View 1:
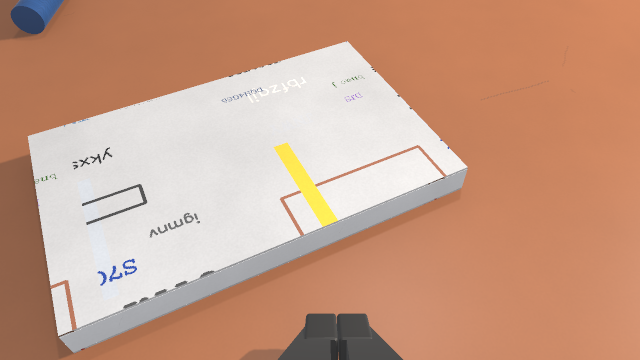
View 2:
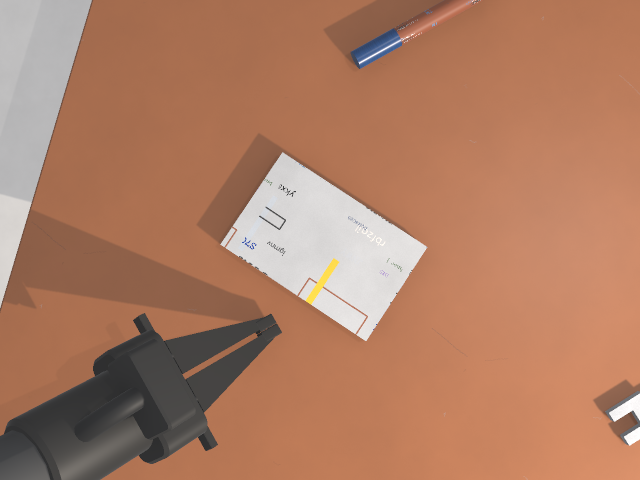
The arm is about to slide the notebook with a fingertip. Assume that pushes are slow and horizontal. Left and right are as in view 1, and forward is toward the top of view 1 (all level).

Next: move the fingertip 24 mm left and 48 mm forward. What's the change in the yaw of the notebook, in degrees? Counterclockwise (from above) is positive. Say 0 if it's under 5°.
0
